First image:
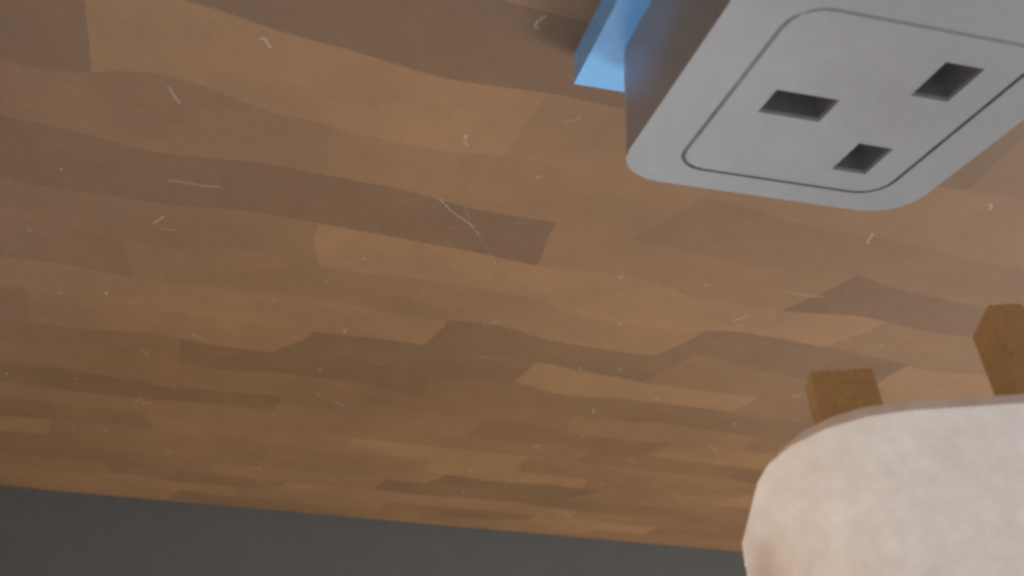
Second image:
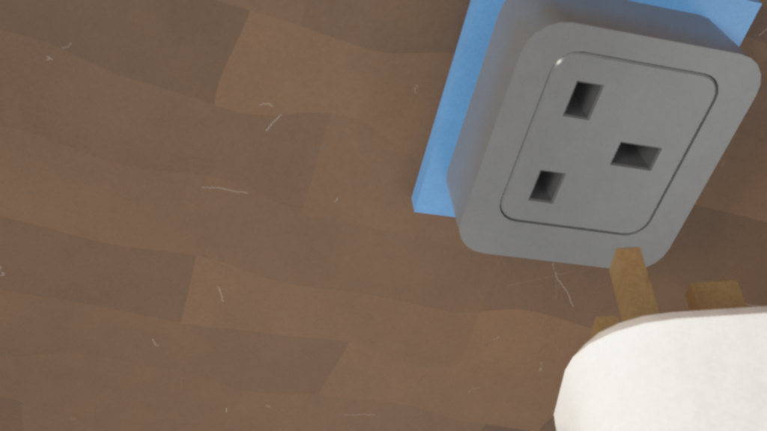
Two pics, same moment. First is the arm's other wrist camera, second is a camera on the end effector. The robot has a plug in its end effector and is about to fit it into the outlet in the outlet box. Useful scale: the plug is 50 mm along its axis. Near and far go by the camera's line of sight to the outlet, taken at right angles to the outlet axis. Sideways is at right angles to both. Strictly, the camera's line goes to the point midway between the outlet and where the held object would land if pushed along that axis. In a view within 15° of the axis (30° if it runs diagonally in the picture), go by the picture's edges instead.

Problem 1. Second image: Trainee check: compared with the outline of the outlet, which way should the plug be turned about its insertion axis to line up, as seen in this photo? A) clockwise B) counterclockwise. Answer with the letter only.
A
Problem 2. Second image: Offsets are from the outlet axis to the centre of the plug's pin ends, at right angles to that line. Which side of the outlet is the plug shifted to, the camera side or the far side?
The far side, 1.2 mm.
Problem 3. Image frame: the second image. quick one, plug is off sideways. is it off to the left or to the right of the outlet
to the left
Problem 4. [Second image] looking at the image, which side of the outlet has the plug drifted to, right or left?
left
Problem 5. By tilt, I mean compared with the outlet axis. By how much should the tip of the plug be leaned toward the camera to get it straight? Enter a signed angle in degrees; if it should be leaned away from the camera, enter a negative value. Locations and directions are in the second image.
-11°
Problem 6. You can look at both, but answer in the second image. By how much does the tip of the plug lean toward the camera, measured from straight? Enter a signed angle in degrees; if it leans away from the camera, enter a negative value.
11°
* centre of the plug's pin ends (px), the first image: (895, 372)
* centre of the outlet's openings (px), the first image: (844, 113)
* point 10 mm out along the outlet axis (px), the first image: (851, 172)
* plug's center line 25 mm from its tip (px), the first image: (952, 554)
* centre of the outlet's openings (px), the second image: (604, 151)
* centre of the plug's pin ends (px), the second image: (666, 288)
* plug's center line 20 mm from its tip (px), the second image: (699, 393)
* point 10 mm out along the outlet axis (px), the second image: (620, 177)
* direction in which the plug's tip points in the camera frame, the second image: [-0.03, -0.79, 0.61]
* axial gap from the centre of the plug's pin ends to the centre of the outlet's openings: 41.0 mm
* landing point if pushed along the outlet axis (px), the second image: (595, 161)
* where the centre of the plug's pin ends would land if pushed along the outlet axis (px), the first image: (861, 104)
